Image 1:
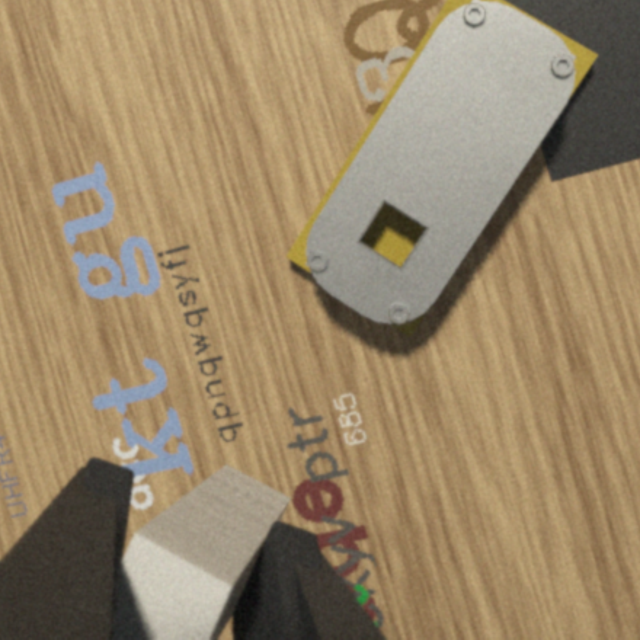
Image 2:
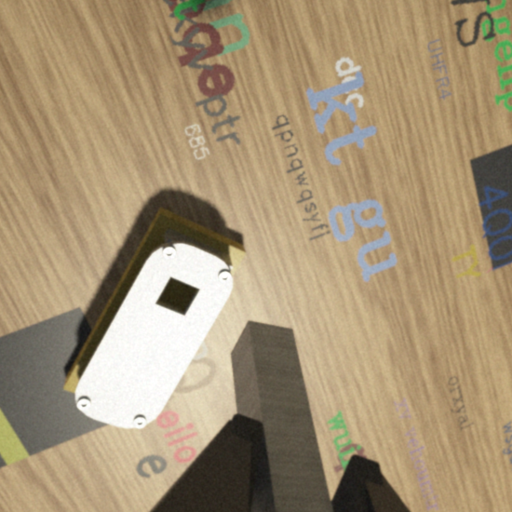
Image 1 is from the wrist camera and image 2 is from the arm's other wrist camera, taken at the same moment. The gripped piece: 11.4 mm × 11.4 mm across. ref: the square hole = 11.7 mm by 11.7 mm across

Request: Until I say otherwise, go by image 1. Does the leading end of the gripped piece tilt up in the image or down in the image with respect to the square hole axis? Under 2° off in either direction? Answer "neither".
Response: Down
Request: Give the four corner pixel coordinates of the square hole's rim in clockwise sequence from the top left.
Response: (384, 202), (426, 229), (400, 269), (358, 242)
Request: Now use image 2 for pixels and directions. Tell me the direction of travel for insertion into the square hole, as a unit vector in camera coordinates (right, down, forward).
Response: [-0.23, -0.31, 0.92]
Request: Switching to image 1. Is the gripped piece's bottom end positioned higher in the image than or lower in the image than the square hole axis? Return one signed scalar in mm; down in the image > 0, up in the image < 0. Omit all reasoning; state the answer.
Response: 30.2
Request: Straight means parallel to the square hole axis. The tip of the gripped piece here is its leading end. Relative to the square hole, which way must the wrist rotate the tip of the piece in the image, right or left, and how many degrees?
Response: Right, 2 degrees
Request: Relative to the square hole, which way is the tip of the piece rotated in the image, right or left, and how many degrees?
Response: Left, 2 degrees
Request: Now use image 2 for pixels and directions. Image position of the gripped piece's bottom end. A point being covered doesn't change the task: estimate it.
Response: (261, 341)
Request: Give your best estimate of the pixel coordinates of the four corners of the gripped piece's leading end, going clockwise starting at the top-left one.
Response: (248, 320), (292, 328), (273, 360), (230, 353)
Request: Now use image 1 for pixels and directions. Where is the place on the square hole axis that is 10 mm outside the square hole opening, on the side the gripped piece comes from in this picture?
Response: (390, 243)
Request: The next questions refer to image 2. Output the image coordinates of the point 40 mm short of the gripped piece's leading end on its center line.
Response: (287, 501)
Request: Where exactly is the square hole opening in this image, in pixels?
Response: (177, 296)
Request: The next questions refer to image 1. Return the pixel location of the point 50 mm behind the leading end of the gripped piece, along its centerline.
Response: (172, 596)
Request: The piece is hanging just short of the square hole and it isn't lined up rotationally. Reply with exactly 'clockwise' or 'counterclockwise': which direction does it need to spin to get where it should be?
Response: clockwise
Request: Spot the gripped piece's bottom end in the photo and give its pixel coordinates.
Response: (243, 515)
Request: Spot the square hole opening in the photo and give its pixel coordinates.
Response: (392, 235)
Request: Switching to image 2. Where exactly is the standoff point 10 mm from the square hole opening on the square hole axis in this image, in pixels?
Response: (178, 309)
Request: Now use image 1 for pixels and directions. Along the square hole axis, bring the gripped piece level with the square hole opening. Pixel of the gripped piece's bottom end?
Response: (309, 354)
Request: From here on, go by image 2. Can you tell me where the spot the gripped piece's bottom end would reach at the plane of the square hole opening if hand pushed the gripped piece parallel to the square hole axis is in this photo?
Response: (227, 217)
